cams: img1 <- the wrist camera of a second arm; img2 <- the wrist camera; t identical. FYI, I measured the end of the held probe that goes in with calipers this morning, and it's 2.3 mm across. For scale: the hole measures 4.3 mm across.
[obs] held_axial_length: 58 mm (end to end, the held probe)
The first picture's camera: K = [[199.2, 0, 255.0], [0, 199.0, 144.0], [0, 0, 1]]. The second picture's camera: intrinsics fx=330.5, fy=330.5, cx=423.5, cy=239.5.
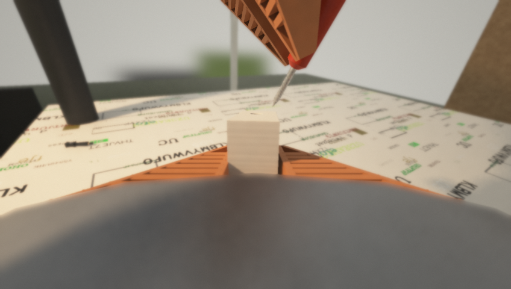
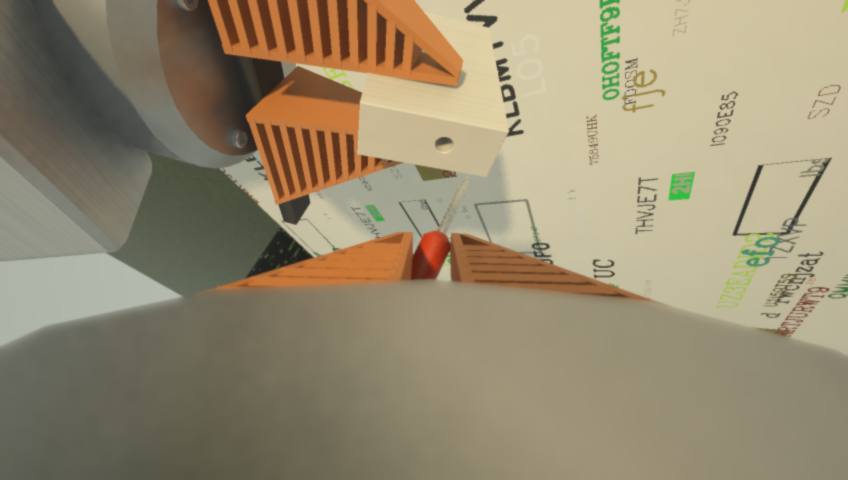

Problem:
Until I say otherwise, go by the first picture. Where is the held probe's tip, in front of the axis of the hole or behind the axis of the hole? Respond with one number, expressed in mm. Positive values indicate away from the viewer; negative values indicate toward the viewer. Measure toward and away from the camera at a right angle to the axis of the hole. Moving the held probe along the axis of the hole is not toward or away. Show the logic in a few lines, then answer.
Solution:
The first picture: tip at (272, 106), hole at (256, 113)
The second picture: tip at (469, 175), hole at (444, 145)
Let g be the gap along the axis, d the offset away from the first picture's camera, and s the offset to the right in the first picture
s ≈ 5.9 mm
In the first picture it looks 2.8 mm out along the axis: 1.0 g + 0.09 d = 2.8
In the second picture it looks 6.1 mm across the axis (right is positive): 0.97 d - 0.23 s = 6.1
Solving: g = 2.1 mm, d = 7.7 mm
So: 7.7

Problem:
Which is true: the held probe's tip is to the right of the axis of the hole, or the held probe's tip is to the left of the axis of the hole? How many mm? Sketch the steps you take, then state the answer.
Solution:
Tip at (272, 106), hole at (256, 113)
Gap along the axis ≈ 2.2 mm
Pushed straight in, it lands at (272, 112)
Its miss has a component of 15.6 px to the right
Scale that way ≈ 2.67 px/mm
Offset = 15.6 / 2.67 = 5.8 mm
So: Right, 5.8 mm

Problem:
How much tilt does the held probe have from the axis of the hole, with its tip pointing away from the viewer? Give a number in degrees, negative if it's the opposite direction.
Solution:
22
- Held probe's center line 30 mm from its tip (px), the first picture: (317, 25)
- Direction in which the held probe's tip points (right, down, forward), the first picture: [-0.41, 0.73, 0.55]
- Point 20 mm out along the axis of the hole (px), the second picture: (444, 211)
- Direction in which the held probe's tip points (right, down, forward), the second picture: [0.44, -0.88, 0.20]
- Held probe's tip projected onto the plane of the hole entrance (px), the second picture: (468, 169)

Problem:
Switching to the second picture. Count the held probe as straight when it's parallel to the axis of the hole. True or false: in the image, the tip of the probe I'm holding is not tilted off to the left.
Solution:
True

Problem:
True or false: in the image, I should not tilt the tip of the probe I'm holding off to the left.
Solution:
False
